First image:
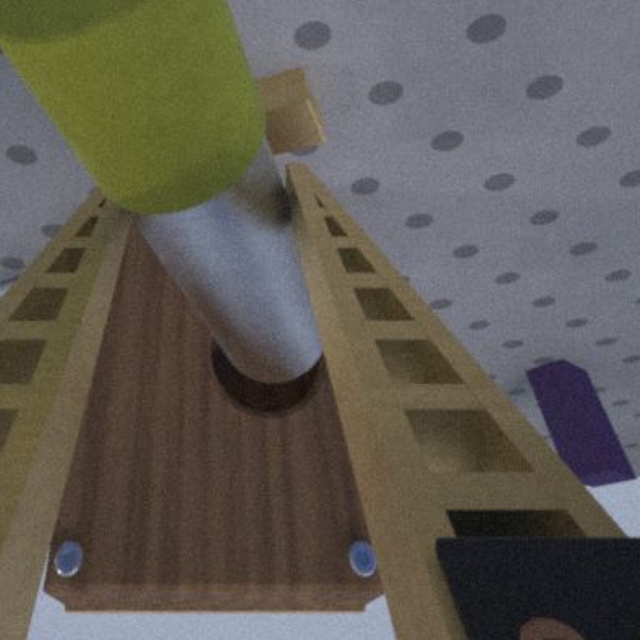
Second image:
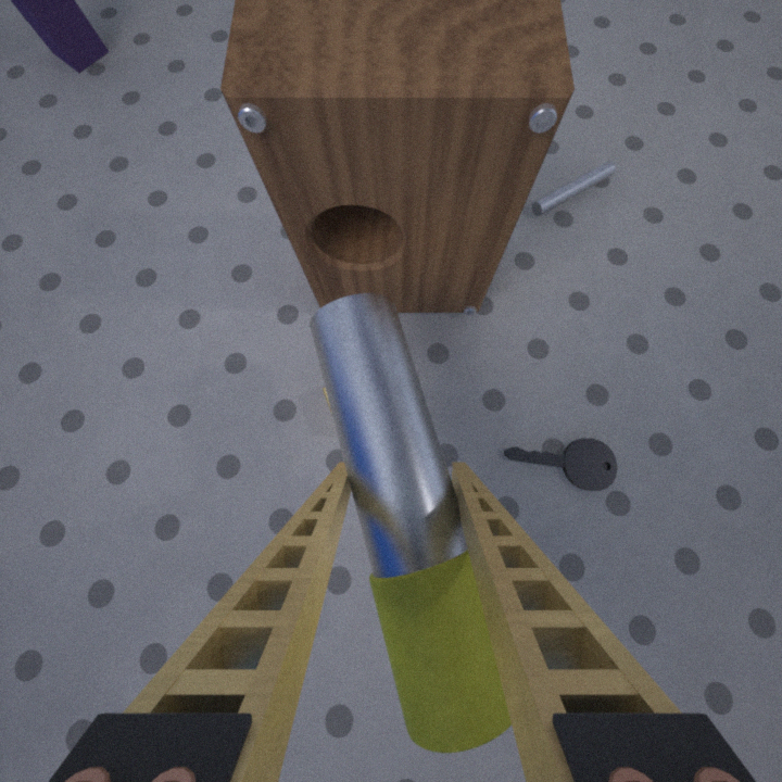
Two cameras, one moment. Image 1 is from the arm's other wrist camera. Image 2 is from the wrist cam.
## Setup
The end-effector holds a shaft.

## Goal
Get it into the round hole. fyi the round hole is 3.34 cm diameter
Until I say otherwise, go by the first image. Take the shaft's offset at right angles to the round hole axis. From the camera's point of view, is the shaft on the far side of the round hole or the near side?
The near side
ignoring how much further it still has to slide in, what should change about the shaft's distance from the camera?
make it farther
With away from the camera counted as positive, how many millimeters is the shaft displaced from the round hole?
-6 mm
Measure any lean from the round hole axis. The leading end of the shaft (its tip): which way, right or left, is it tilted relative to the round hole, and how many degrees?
Right, 16.2°
